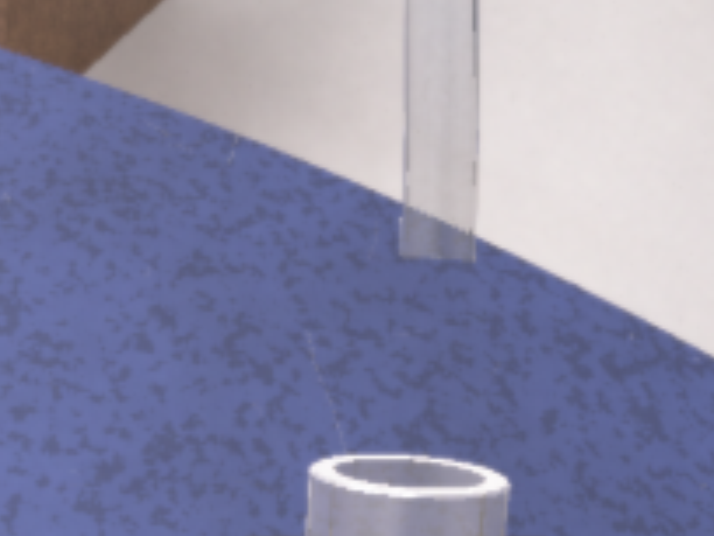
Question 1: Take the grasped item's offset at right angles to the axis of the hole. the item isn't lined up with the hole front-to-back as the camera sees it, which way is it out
back, away from the camera

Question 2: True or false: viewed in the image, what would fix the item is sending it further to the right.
False
